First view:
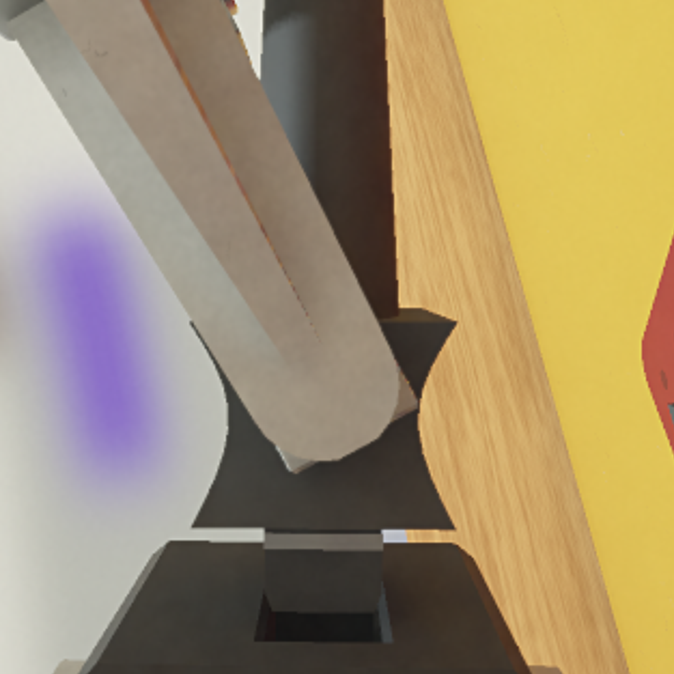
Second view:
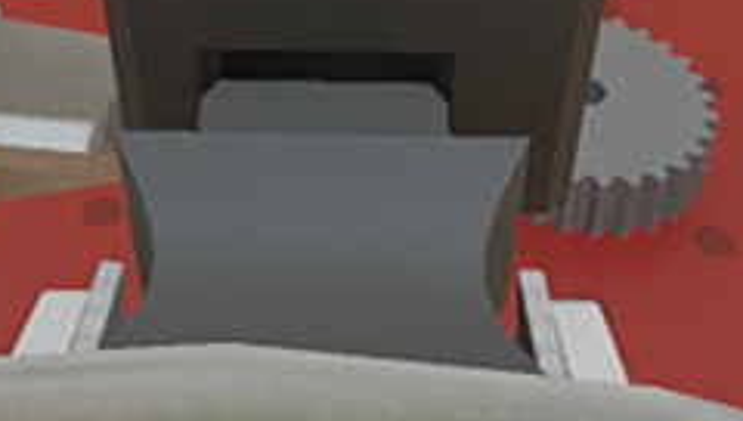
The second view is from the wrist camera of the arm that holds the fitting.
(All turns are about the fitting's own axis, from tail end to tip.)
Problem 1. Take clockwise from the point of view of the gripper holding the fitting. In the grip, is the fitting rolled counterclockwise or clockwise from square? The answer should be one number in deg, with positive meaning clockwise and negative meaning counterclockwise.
0

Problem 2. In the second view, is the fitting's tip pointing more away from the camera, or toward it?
away
